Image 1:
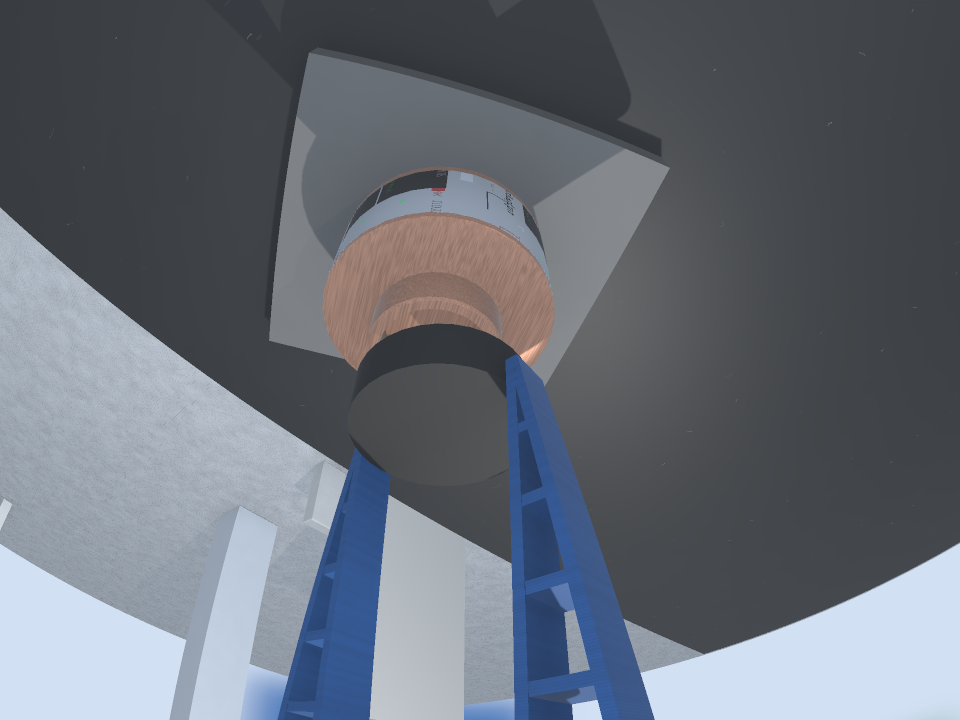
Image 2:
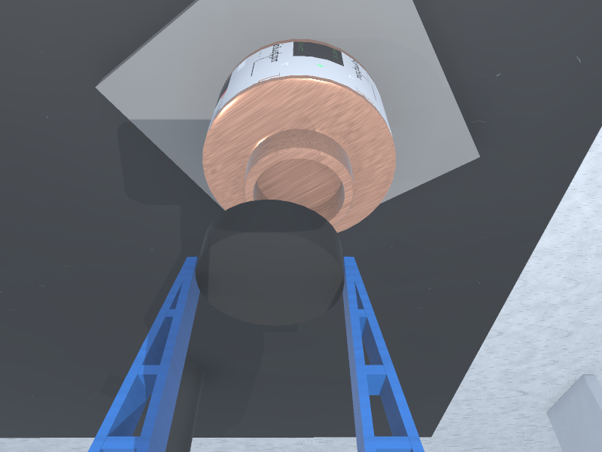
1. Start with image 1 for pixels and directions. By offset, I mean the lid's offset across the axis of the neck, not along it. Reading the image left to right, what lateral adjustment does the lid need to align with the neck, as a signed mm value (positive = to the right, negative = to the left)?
-3.8 mm
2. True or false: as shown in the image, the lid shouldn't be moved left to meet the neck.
False
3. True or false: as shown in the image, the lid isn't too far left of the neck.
True
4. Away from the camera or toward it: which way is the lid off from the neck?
toward
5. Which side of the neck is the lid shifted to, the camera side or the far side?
The camera side, 10.2 mm.
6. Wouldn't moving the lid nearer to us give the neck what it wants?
No
